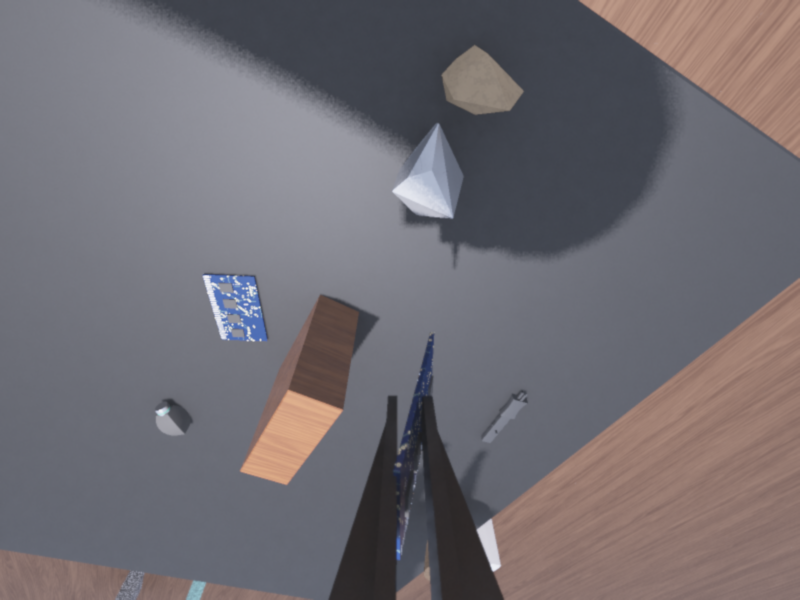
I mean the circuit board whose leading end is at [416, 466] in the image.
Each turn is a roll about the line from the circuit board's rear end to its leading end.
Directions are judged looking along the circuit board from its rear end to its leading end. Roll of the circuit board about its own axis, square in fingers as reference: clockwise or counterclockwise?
Clockwise
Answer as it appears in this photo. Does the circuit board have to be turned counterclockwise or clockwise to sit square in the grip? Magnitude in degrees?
Counterclockwise, 12 degrees
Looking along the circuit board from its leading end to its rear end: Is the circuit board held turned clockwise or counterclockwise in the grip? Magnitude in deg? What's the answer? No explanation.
Counterclockwise, 12 degrees
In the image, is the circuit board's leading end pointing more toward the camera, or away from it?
Away
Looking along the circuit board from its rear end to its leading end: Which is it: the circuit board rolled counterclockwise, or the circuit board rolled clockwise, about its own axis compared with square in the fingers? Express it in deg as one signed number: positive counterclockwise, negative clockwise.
-12
